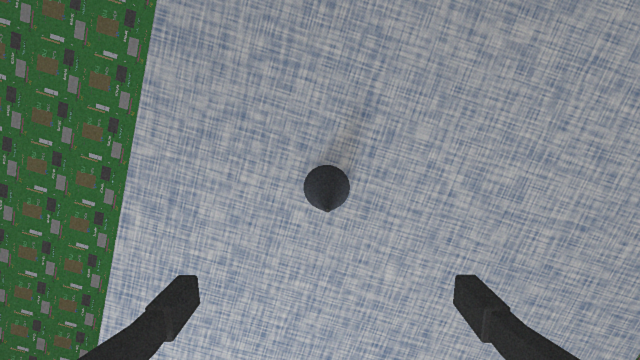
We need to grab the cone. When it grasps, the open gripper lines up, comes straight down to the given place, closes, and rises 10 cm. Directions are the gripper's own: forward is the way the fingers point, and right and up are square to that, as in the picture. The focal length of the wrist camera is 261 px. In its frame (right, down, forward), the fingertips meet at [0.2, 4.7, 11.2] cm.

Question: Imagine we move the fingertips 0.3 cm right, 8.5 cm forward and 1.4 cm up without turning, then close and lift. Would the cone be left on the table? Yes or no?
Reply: No
